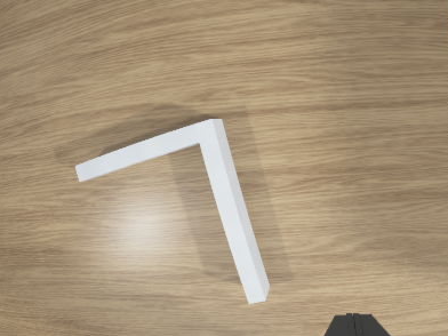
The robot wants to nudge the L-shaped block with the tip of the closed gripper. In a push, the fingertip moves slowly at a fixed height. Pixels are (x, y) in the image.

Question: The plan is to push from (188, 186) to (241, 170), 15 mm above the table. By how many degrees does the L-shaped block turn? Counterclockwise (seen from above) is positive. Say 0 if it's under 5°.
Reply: 0
